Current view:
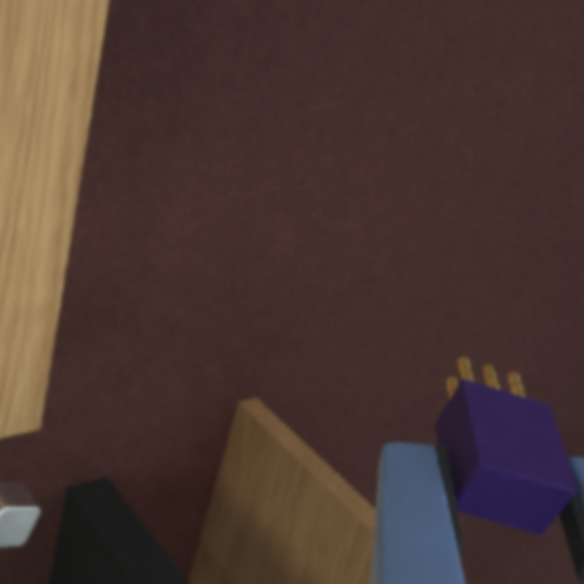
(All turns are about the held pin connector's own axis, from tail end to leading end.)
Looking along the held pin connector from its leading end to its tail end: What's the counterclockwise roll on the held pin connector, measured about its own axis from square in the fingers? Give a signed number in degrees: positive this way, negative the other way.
15

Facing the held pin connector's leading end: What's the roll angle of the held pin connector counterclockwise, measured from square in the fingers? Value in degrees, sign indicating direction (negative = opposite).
15

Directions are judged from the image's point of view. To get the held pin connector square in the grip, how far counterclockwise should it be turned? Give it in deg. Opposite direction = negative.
15
